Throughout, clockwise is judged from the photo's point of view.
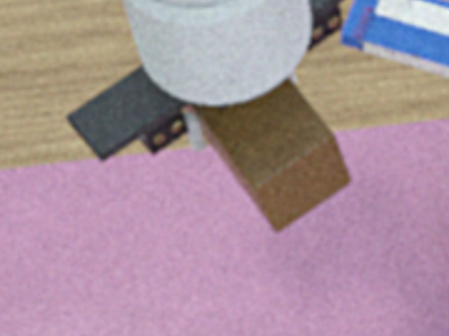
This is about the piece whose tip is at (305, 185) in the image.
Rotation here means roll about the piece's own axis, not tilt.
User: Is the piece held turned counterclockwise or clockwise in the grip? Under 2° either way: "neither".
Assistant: Counterclockwise

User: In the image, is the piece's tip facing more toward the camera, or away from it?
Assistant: Toward
